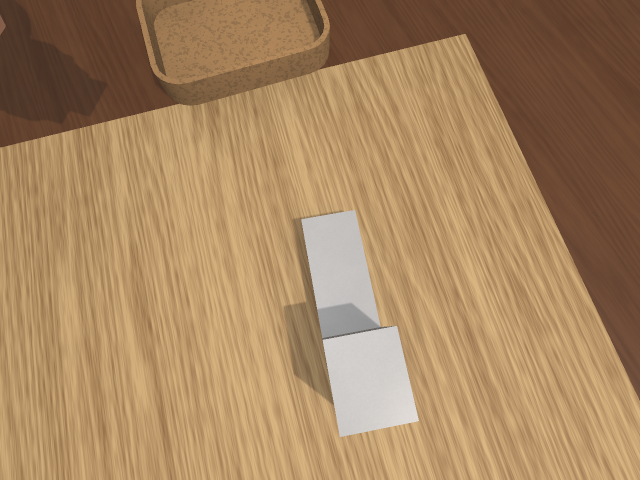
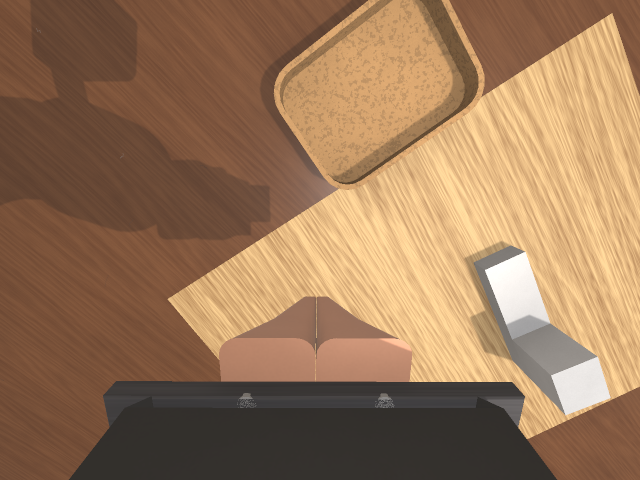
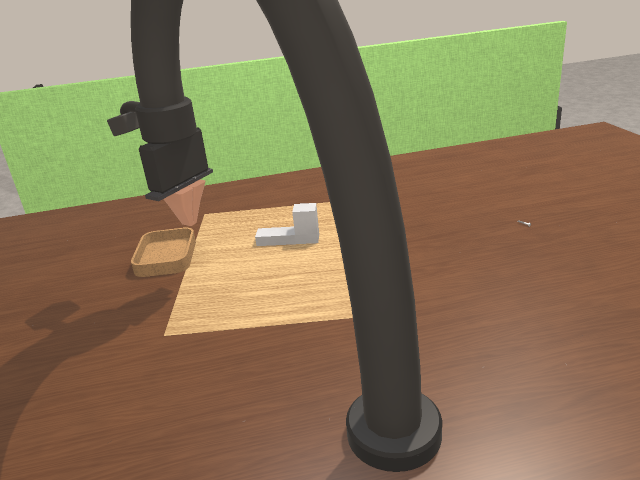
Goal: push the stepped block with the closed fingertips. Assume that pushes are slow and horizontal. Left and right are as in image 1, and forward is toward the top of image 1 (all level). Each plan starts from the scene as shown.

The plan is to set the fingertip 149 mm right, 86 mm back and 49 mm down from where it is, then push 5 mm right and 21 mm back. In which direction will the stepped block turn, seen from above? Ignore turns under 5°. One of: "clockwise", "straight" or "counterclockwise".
clockwise

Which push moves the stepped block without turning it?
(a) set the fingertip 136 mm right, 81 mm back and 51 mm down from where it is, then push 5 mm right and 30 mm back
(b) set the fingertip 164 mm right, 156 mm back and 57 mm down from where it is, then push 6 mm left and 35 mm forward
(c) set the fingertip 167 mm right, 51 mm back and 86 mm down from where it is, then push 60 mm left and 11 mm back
(a)

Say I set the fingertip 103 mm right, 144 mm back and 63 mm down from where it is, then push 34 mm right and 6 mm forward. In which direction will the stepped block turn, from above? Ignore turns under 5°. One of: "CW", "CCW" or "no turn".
CCW

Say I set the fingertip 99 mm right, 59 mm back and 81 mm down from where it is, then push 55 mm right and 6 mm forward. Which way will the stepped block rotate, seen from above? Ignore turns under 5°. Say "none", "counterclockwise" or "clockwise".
clockwise

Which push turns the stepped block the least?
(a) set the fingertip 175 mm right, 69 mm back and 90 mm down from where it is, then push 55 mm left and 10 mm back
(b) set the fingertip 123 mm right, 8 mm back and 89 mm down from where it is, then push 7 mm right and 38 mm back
(b)

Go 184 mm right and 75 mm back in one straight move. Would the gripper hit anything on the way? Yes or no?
No

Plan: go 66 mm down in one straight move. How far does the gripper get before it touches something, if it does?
All the way
